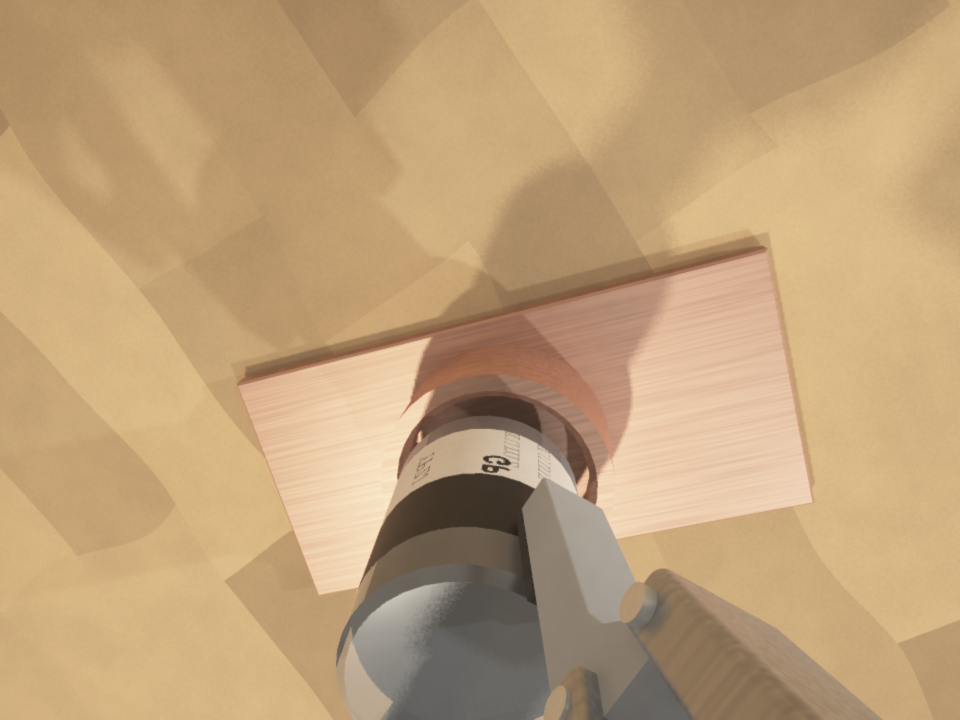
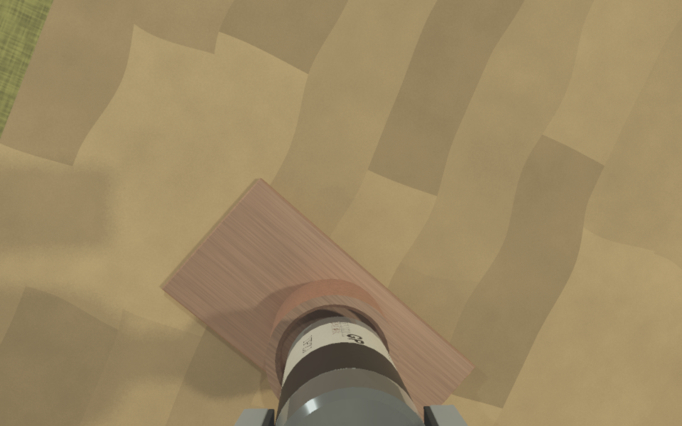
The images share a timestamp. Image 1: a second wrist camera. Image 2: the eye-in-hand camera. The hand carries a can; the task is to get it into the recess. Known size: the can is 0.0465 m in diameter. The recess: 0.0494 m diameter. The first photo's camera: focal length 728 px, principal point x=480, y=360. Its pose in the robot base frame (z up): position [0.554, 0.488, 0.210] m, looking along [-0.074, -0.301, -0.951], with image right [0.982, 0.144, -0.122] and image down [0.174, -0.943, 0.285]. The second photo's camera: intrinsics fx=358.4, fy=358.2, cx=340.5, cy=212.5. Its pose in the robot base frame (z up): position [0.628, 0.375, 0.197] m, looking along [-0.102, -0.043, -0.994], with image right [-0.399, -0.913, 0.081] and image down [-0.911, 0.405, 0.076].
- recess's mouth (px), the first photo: x=495, y=486
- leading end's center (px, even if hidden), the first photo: x=487, y=495
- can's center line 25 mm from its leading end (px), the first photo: x=481, y=548
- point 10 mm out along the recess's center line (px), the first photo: x=491, y=504
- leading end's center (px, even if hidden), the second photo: x=337, y=365
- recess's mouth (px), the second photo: x=333, y=360
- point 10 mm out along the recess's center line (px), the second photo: x=334, y=371
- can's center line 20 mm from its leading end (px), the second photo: x=340, y=387
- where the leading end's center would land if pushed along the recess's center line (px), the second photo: x=336, y=362
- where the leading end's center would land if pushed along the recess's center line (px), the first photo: x=489, y=489
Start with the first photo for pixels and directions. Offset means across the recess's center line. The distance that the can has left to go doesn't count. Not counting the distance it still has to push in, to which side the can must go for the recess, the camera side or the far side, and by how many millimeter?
To the camera side, 1.4 mm.
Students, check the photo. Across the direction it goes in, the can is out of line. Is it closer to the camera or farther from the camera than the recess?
Farther
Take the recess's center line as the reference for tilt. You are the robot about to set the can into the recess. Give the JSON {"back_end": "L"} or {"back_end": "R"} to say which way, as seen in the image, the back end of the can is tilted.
{"back_end": "R"}
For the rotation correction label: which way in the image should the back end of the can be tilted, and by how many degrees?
Left, 3°
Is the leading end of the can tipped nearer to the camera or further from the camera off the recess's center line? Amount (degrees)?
1° nearer
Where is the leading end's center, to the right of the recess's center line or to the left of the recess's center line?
left
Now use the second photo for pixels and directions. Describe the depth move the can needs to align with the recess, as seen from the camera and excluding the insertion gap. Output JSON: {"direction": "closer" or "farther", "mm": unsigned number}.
{"direction": "closer", "mm": 1.2}
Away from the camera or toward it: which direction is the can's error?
Away from the camera.
